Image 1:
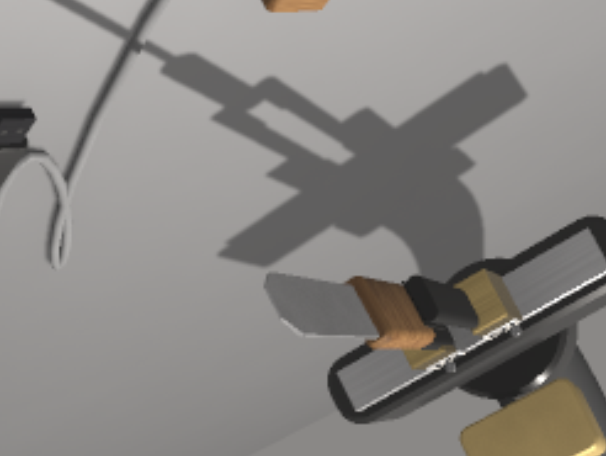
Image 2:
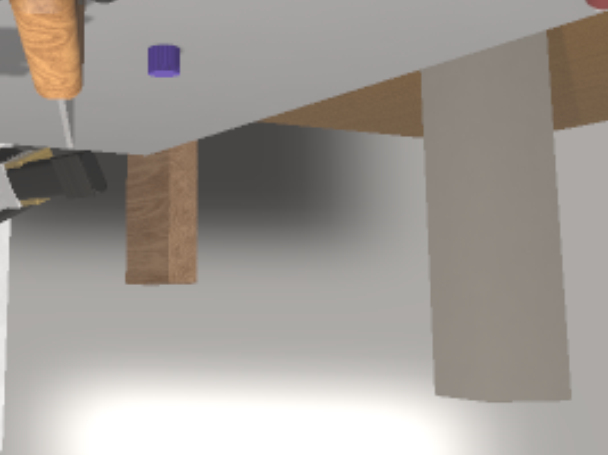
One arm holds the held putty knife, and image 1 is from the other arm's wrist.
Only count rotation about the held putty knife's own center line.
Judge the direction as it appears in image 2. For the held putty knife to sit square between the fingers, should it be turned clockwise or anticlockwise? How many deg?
Anticlockwise, 1 deg
